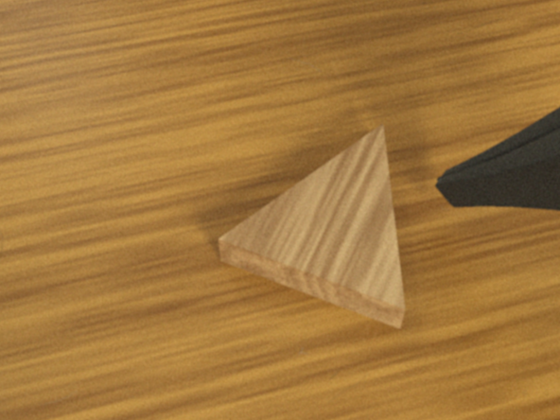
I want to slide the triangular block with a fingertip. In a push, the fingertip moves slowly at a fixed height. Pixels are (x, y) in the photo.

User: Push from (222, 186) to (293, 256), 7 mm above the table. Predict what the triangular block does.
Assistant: It slides, and turns counterclockwise by about 40° (seen from above).
